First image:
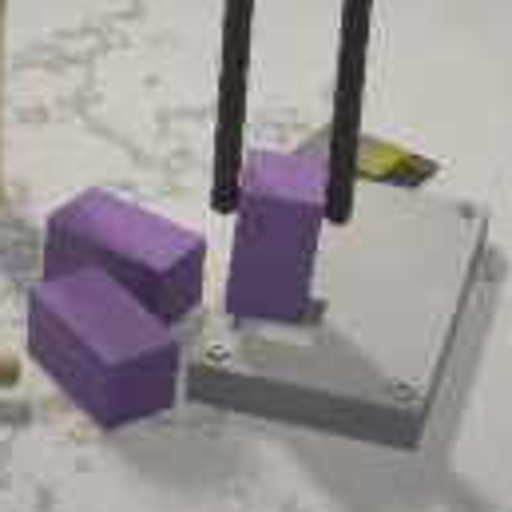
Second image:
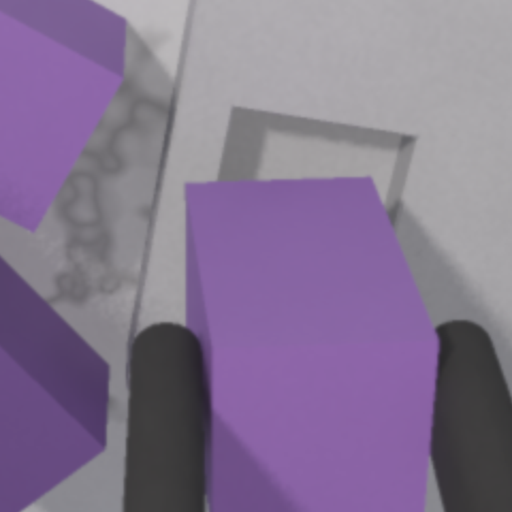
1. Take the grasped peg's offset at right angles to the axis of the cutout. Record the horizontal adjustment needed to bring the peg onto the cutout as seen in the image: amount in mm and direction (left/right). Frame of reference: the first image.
3.5 mm right

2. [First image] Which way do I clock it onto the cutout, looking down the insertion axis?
Clockwise

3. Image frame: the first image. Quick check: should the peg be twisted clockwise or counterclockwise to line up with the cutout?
clockwise

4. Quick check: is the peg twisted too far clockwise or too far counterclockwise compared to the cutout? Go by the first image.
counterclockwise

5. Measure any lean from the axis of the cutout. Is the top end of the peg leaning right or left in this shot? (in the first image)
Right.

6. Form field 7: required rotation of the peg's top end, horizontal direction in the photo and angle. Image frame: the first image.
Left, 3°

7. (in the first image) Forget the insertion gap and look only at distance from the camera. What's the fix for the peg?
Move it away from the camera.

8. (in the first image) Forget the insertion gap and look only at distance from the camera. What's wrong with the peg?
Too close to the camera.
